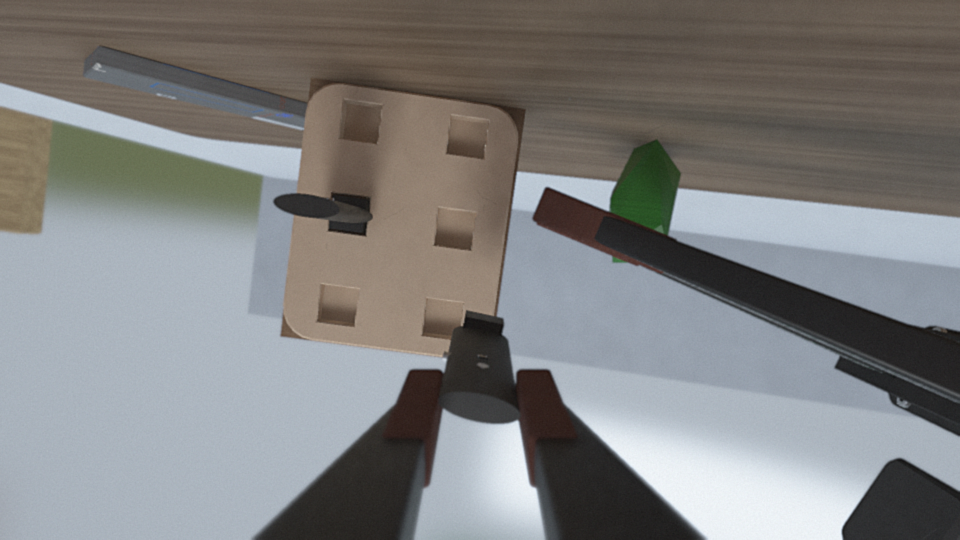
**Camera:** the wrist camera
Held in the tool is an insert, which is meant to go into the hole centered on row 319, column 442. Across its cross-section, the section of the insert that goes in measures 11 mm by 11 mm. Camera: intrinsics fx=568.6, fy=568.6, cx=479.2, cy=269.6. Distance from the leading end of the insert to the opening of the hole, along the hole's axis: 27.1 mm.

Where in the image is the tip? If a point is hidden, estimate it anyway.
[480, 331]
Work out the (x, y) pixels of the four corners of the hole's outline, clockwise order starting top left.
[426, 298], [463, 303], [458, 339], [421, 335]
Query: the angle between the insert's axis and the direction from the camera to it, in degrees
15
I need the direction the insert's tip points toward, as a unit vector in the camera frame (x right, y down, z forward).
[0.01, -0.15, 0.99]
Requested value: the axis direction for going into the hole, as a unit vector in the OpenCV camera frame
[-0.03, -0.06, 1.00]
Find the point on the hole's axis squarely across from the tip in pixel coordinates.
[439, 332]
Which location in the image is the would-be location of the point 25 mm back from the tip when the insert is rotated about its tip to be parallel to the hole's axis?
[483, 348]
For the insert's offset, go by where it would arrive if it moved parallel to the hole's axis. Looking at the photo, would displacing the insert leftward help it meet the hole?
Yes
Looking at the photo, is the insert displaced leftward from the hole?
No
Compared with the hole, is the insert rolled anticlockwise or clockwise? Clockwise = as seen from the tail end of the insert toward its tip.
clockwise
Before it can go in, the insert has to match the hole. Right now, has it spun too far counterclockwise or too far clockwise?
clockwise
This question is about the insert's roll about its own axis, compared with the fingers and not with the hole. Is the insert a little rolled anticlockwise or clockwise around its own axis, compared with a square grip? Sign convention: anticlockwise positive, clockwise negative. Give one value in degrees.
-12
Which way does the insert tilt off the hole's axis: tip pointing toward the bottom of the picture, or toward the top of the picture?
up
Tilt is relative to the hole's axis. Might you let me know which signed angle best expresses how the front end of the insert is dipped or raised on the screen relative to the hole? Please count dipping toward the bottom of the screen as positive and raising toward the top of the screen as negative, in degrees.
-5°
